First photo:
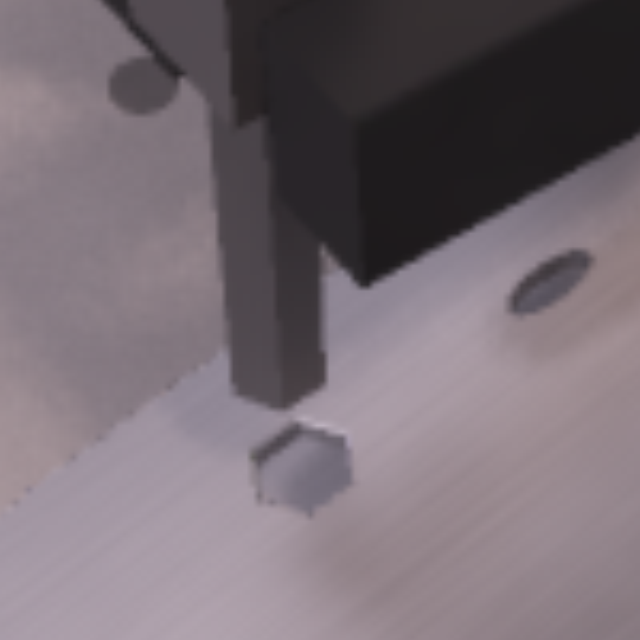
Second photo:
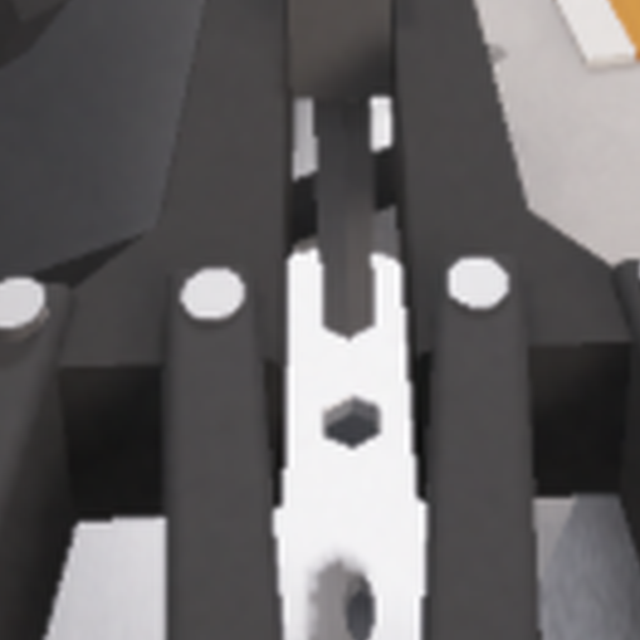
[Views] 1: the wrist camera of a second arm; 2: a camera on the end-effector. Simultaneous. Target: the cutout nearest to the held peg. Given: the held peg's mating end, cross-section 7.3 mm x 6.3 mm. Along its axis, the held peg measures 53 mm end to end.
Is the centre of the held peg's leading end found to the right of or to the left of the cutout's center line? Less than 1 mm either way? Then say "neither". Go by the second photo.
neither
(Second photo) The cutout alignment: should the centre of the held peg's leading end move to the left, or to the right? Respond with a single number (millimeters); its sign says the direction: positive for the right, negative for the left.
0.2
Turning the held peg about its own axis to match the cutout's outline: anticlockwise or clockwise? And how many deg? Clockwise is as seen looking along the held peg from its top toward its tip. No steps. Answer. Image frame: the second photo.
Anticlockwise, 1 degree
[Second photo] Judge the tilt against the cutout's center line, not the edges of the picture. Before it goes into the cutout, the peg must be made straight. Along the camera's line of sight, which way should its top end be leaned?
Away from the camera
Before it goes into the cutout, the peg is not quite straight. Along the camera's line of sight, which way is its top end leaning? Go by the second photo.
Toward the camera
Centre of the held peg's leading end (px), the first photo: (277, 369)
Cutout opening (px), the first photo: (303, 465)
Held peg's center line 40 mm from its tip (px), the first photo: (254, 7)
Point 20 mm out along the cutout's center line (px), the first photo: (265, 341)
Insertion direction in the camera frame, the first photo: [-0.05, 0.46, 0.89]
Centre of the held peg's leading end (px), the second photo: (348, 316)
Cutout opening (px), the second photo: (351, 420)
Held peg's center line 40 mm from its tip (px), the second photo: (341, 47)
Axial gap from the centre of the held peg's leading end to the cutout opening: 15.8 mm
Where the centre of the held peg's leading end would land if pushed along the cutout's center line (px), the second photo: (350, 421)
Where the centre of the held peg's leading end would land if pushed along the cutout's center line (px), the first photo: (305, 466)
